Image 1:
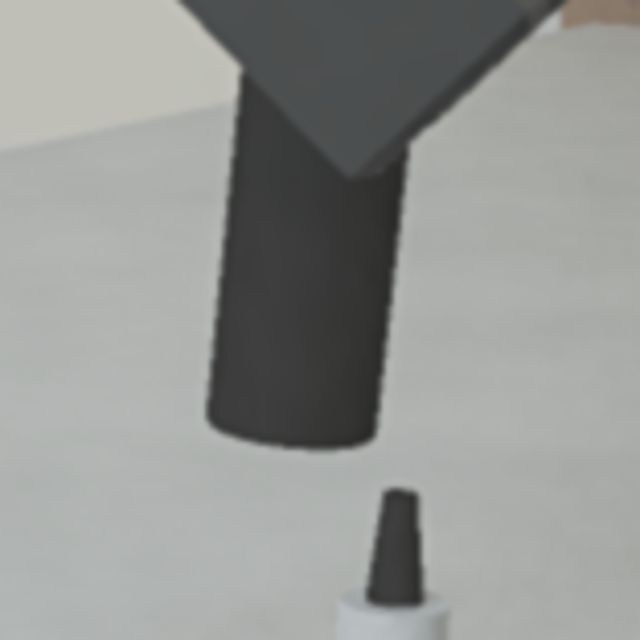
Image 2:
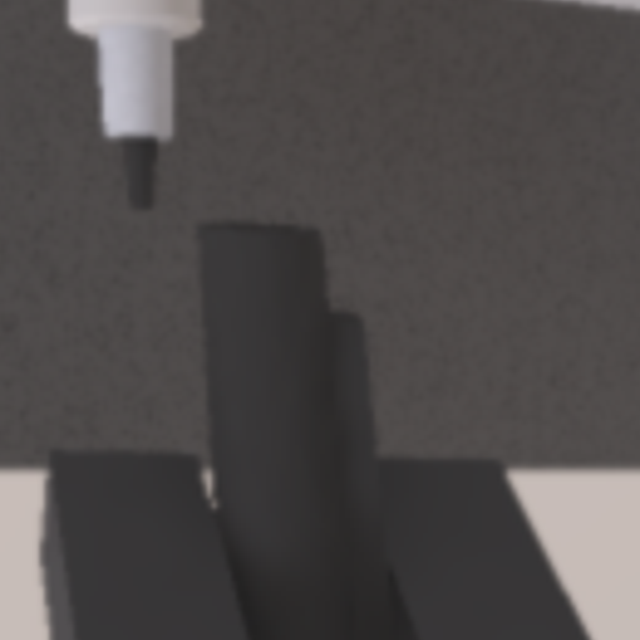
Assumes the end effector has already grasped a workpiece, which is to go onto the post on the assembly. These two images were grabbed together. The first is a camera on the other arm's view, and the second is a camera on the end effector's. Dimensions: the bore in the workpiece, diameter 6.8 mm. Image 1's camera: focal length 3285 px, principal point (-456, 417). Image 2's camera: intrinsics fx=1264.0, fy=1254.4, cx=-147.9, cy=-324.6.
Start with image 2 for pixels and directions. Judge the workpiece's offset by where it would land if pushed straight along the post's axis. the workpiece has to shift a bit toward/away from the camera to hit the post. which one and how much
away, 4.9 mm
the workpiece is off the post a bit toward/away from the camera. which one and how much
toward, 4.9 mm
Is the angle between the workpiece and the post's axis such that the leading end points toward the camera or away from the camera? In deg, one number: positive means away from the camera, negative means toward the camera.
-3
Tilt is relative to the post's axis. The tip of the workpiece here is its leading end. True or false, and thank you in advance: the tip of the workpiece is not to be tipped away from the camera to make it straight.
False
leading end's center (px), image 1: (290, 431)
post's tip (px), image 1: (400, 492)
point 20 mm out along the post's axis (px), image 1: (421, 98)
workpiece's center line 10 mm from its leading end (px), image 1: (310, 246)
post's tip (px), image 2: (142, 209)
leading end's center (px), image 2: (259, 225)
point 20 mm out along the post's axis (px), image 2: (154, 496)
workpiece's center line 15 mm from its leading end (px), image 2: (275, 450)
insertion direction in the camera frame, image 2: [0.05, -0.91, 0.41]
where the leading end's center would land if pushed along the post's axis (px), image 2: (258, 212)
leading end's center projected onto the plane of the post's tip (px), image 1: (289, 447)
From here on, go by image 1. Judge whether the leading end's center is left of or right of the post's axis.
left
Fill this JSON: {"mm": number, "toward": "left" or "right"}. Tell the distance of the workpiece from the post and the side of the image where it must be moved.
{"mm": 5.7, "toward": "right"}
